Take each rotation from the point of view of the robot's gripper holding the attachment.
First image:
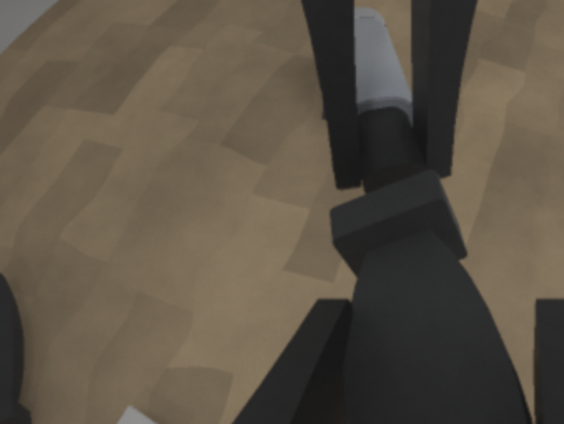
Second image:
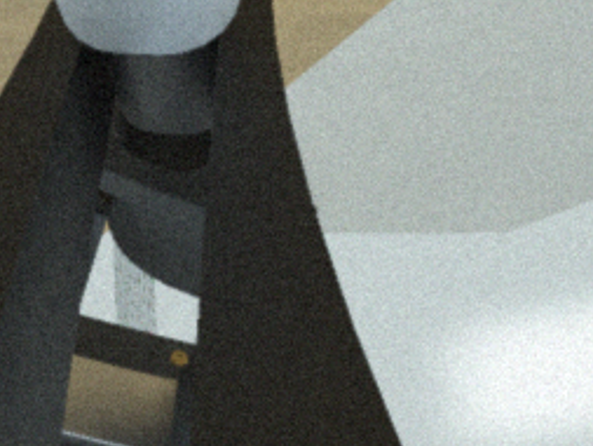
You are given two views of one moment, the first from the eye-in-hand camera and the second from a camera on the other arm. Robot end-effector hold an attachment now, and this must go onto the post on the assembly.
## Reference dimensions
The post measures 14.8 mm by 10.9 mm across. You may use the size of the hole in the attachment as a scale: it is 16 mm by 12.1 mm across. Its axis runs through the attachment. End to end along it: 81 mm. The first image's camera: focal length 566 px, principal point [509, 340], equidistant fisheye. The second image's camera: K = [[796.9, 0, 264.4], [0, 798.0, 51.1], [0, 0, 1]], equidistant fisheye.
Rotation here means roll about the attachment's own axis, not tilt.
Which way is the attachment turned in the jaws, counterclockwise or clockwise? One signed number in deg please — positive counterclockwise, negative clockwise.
12
